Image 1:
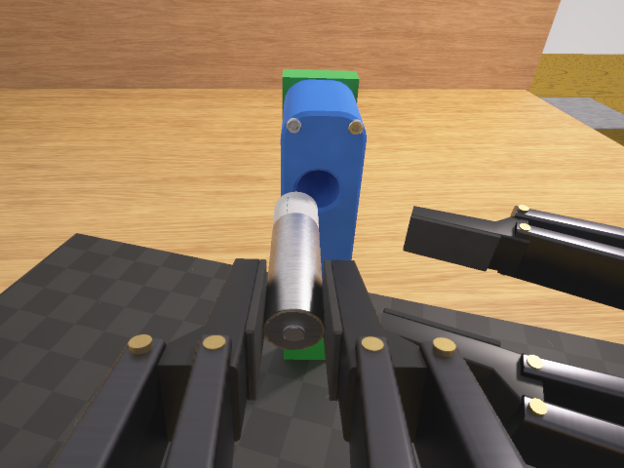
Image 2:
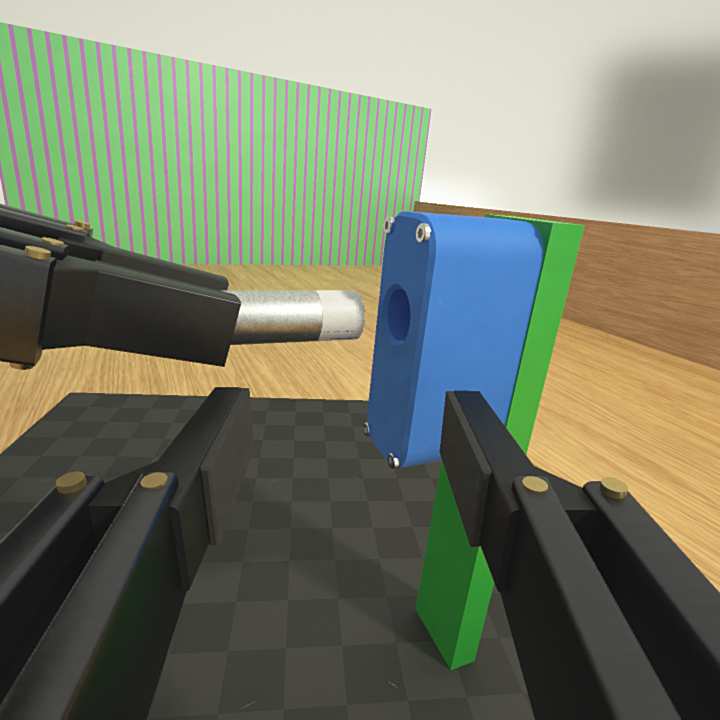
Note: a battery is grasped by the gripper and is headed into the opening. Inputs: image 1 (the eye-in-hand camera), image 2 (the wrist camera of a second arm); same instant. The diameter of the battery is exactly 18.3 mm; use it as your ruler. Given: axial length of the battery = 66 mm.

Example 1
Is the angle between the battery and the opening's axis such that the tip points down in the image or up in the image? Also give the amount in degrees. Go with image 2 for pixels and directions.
0°
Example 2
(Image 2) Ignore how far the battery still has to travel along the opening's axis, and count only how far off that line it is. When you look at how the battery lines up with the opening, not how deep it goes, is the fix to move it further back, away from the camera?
No
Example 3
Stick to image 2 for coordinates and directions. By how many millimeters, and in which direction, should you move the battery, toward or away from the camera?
10.0 mm toward the camera
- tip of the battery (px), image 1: (296, 210)
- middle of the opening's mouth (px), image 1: (318, 191)
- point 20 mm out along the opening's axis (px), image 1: (320, 216)
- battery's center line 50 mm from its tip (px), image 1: (294, 294)
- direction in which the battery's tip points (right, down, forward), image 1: [-0.01, -0.59, 0.81]
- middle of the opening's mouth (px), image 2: (395, 314)
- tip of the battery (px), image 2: (355, 315)
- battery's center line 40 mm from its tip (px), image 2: (246, 317)
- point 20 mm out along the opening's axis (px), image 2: (343, 316)
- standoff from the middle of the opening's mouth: 11.4 mm
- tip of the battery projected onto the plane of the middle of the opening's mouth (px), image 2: (383, 314)
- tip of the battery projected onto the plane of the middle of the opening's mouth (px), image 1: (296, 196)
